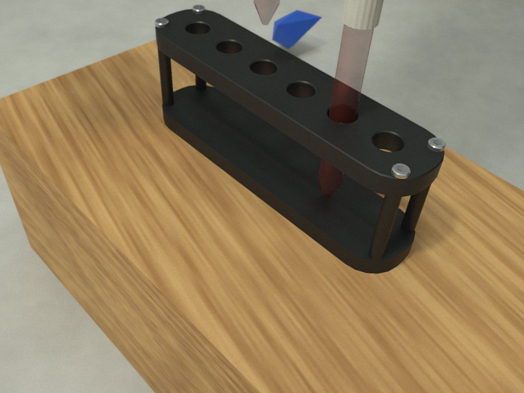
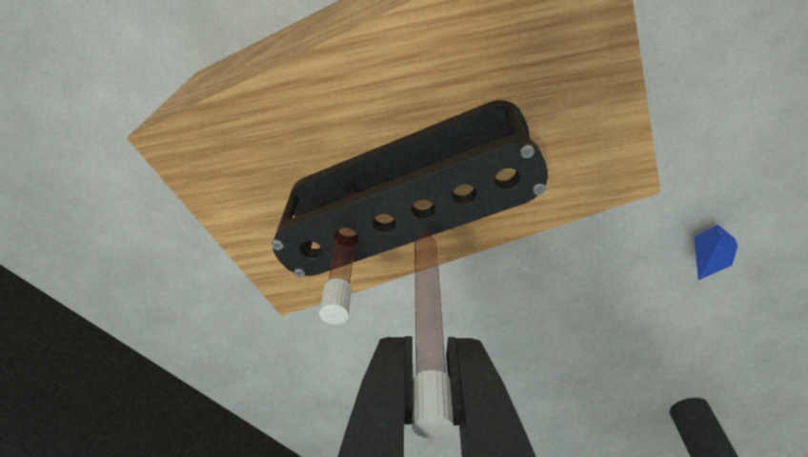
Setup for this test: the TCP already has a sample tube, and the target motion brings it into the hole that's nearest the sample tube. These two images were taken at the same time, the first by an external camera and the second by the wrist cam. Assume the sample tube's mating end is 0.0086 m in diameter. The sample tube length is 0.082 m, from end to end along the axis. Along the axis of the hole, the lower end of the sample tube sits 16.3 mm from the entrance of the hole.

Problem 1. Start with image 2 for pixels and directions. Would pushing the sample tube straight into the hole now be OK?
Yes. It's lined up and straight, so guide it straight in.
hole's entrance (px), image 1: (263, 66)
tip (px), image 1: (265, 23)
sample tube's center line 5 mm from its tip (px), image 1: (266, 9)
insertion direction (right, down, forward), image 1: [-0.05, 0.71, 0.70]
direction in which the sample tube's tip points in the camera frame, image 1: [-0.05, 0.71, 0.70]
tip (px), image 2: (425, 232)
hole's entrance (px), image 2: (423, 209)
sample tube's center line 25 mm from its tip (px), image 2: (426, 275)
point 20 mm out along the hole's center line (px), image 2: (424, 238)
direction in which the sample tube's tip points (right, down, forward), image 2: [0.01, -0.60, 0.80]
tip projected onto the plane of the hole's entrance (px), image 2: (423, 209)
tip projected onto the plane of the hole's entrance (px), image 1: (262, 66)
